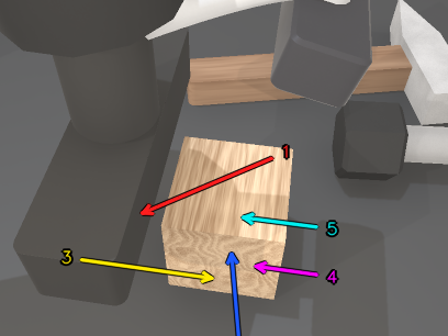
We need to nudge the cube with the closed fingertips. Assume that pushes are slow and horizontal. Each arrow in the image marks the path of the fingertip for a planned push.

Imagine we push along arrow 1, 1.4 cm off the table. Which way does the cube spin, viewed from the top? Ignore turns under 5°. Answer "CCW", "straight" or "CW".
CCW
